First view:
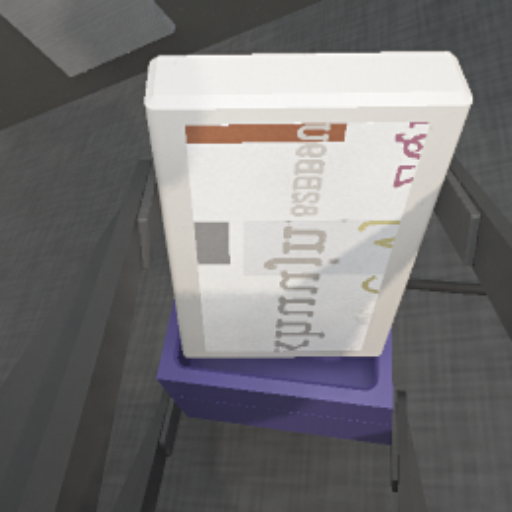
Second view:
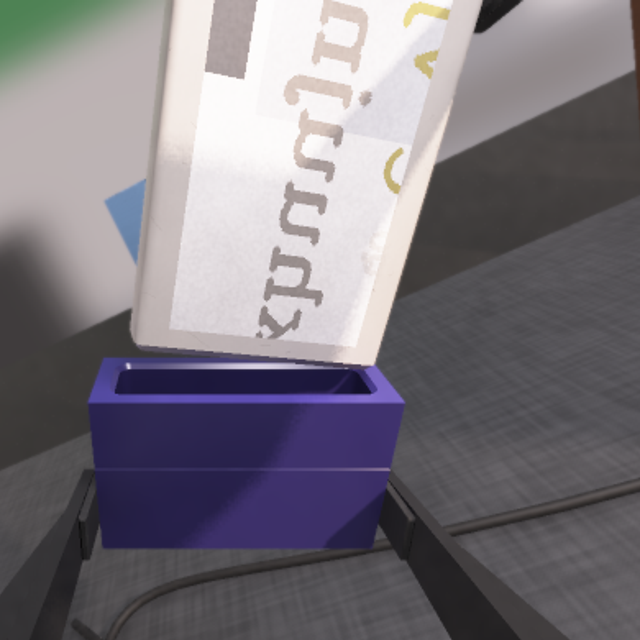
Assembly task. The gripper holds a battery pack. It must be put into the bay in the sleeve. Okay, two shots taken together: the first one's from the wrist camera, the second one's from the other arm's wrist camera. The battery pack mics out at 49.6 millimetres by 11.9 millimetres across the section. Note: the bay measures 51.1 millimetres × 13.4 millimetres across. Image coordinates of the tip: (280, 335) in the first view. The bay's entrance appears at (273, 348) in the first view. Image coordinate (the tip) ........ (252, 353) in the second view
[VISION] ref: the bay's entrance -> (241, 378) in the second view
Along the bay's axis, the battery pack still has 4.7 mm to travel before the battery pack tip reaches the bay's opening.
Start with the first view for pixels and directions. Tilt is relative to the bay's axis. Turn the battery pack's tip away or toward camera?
away
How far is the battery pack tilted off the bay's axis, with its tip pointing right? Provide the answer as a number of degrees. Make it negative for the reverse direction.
-10
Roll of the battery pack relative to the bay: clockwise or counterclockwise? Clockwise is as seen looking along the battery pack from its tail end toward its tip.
counterclockwise
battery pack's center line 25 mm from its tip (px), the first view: (285, 287)
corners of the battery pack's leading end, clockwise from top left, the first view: (190, 319), (369, 317), (375, 352), (188, 354)
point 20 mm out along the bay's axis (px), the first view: (263, 318)
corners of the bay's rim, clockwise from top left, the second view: (120, 365), (356, 365), (375, 392), (112, 392)
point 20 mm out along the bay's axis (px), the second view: (246, 281)
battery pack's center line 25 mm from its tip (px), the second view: (278, 225)
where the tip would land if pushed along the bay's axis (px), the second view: (250, 374)
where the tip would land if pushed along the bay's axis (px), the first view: (282, 342)
